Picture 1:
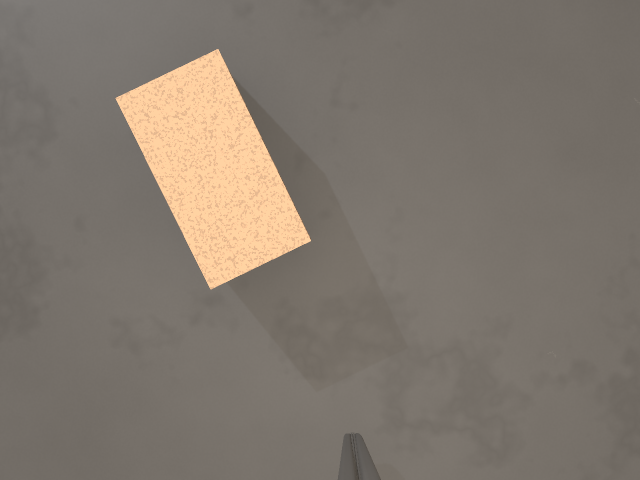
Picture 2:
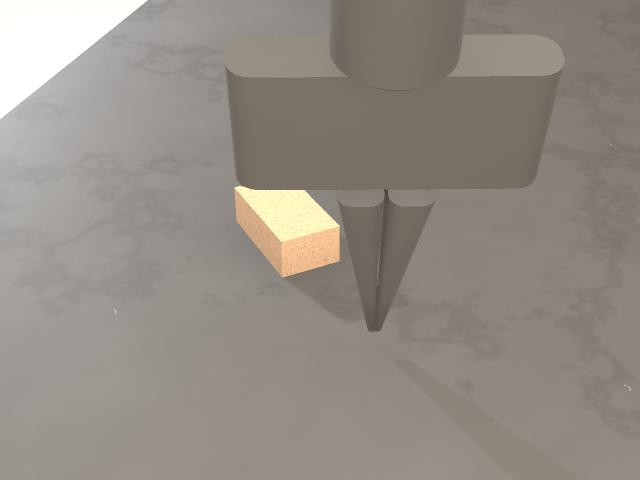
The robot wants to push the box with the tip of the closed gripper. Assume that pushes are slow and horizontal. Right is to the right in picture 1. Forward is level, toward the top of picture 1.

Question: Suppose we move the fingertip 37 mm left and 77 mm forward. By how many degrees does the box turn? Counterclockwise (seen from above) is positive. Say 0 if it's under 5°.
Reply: 0

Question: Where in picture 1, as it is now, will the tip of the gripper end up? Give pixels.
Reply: (249, 229)

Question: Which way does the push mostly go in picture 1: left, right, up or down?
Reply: up

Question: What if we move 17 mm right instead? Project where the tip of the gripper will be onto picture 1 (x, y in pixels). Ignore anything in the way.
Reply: (397, 437)
